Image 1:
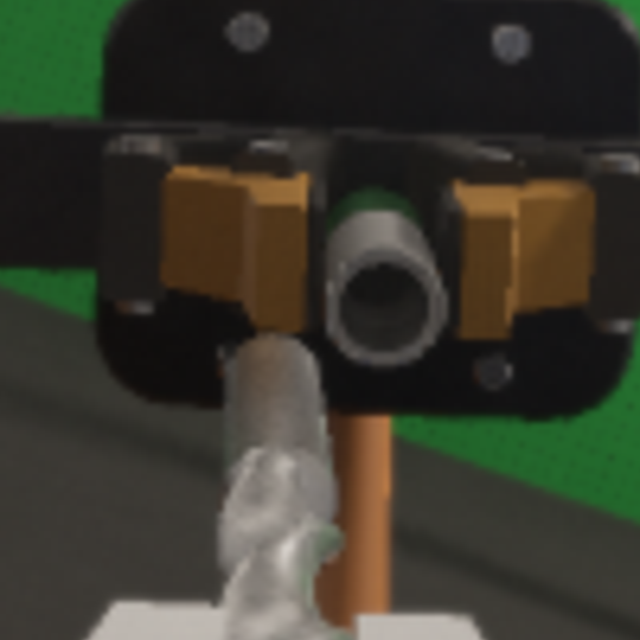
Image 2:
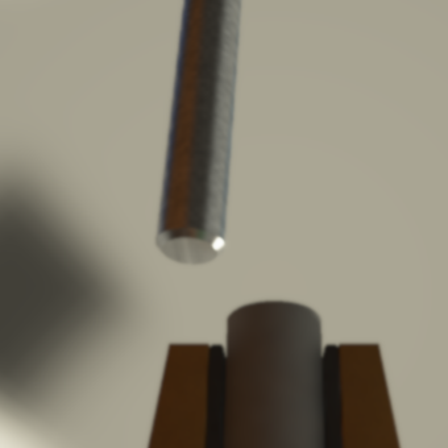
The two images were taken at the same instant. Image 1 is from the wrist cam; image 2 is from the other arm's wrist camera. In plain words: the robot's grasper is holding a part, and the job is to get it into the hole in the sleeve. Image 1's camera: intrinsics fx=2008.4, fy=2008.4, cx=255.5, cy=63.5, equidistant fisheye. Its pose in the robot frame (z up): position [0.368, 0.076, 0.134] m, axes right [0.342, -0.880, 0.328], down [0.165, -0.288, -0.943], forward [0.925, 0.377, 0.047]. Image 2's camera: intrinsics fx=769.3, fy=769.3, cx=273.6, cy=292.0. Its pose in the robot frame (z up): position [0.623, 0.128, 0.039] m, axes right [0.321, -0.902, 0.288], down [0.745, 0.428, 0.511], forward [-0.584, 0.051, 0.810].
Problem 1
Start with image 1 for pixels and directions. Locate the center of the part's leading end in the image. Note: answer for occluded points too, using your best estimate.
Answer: (272, 377)
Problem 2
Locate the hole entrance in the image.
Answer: (384, 308)
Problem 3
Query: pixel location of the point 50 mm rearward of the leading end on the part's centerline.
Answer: (279, 517)
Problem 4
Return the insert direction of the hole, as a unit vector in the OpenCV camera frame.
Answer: [0.03, -0.07, 1.00]
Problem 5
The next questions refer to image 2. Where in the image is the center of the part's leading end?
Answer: (189, 251)
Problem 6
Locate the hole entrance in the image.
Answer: (274, 318)
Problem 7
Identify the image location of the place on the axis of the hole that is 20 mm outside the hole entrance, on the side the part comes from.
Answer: (274, 191)
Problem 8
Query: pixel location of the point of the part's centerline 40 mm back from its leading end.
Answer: (210, 21)
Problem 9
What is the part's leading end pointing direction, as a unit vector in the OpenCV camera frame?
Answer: [-0.03, 0.90, -0.43]
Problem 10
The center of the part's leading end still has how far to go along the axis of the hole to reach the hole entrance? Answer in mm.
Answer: 7 mm
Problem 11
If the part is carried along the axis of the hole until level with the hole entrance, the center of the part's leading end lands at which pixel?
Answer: (187, 299)
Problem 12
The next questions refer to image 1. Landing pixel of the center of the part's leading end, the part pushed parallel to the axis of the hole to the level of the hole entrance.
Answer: (274, 362)
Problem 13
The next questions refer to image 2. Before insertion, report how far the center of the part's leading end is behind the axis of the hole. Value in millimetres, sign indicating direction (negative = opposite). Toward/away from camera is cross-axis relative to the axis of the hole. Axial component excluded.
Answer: -5
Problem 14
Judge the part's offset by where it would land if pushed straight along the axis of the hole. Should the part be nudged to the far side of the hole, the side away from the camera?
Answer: Yes
